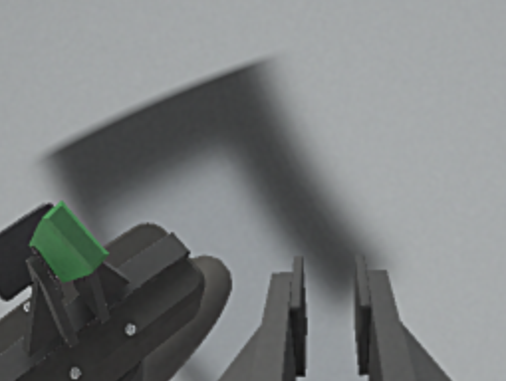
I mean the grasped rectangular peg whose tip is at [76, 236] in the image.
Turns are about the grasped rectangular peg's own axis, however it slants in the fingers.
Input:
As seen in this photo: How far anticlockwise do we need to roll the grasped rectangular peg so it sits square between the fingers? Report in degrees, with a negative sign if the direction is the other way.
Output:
-12
